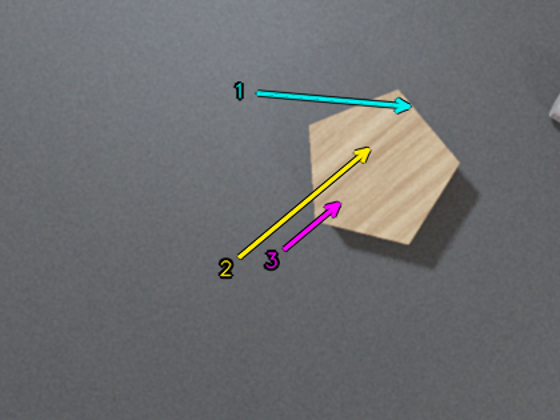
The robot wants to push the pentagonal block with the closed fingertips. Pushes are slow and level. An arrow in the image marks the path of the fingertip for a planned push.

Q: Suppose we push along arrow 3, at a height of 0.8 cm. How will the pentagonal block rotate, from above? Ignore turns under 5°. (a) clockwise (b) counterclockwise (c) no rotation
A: c

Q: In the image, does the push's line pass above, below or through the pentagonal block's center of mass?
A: Through it

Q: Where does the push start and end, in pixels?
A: From [285, 248] to [338, 204]
